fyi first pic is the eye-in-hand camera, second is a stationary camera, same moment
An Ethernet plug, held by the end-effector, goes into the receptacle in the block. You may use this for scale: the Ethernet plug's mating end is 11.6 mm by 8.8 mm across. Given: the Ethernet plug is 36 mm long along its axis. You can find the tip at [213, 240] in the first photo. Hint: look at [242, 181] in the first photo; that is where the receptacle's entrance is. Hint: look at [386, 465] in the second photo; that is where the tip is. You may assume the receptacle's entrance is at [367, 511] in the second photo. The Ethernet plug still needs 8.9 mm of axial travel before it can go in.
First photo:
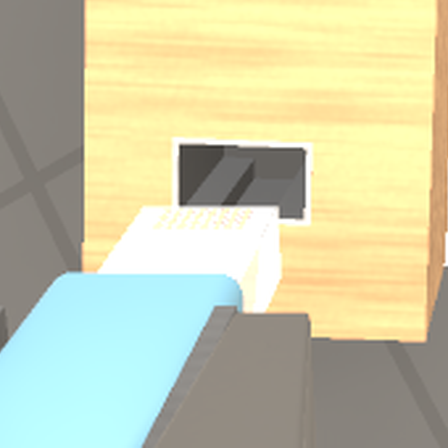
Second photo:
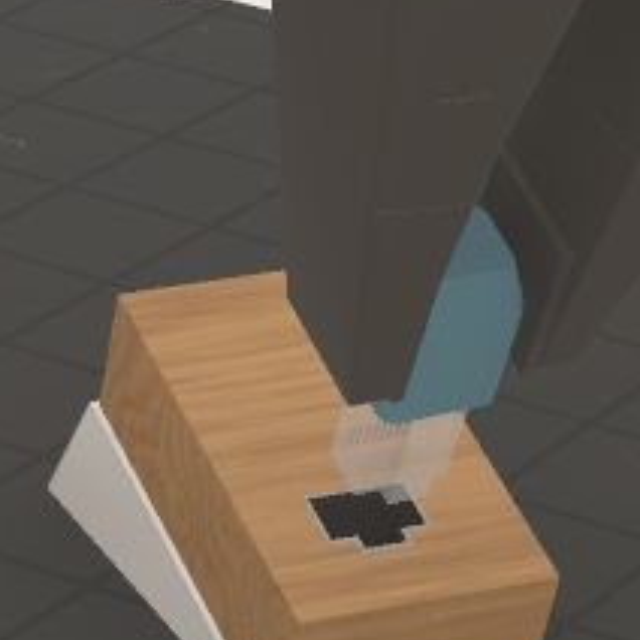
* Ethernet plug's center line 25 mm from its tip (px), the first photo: [102, 434]
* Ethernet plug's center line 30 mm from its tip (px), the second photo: [445, 281]
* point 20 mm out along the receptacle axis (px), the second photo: [397, 381]
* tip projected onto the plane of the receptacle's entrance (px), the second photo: [373, 522]
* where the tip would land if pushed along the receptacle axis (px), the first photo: [241, 200]

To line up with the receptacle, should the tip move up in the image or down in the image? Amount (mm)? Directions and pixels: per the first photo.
up, 2 mm

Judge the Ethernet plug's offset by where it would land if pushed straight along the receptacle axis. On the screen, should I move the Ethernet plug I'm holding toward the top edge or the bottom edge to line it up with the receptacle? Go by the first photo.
top

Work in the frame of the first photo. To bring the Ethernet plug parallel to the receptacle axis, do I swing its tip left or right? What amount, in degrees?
left, 1°

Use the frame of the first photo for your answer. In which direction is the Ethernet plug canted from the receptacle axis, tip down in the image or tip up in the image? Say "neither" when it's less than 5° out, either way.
up
